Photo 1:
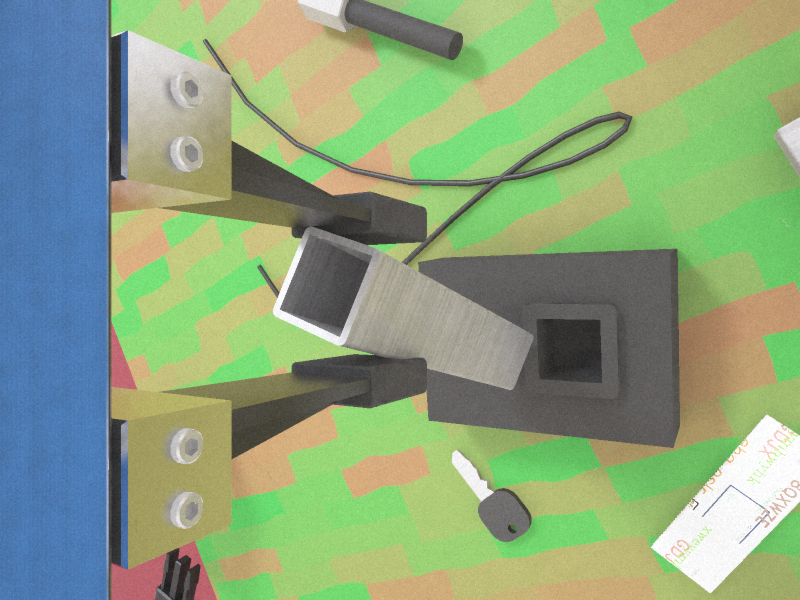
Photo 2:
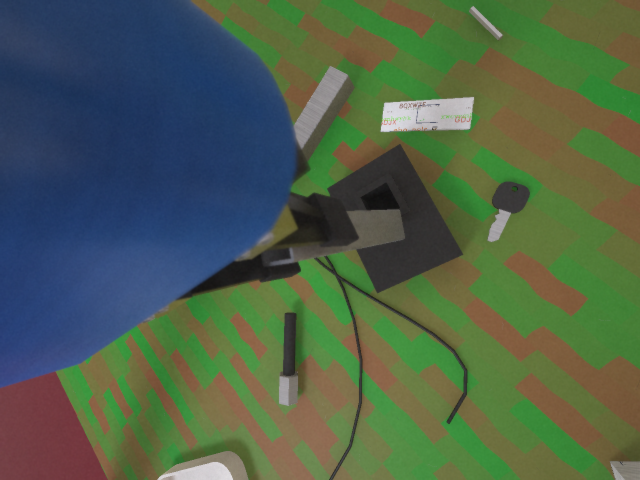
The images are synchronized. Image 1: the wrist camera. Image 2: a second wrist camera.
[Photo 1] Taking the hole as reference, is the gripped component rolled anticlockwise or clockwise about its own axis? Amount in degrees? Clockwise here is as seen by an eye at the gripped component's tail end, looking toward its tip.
18° clockwise
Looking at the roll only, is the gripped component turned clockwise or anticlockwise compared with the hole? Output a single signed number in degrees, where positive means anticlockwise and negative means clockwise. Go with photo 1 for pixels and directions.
-18
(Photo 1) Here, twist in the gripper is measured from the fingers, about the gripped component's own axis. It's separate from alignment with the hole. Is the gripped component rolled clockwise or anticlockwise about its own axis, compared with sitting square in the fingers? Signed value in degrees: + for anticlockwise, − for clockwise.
-18
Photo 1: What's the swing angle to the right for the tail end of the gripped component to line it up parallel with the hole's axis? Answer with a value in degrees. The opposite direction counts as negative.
1
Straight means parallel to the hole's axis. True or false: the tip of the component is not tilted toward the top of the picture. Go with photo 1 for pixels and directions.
True
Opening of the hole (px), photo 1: [568, 350]
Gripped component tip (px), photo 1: [497, 352]
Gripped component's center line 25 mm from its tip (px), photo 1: [469, 341]
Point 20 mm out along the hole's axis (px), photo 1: [552, 363]
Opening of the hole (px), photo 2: [379, 202]
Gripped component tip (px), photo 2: [388, 226]
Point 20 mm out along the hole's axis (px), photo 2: [373, 197]
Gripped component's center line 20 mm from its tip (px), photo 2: [373, 228]
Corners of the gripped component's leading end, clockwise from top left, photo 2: [373, 215], [399, 208], [405, 239], [378, 243]
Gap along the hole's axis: 12.2 mm
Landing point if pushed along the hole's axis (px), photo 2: [391, 228]
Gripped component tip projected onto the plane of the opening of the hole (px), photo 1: [509, 345]
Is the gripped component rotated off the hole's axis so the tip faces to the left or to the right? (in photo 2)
Right
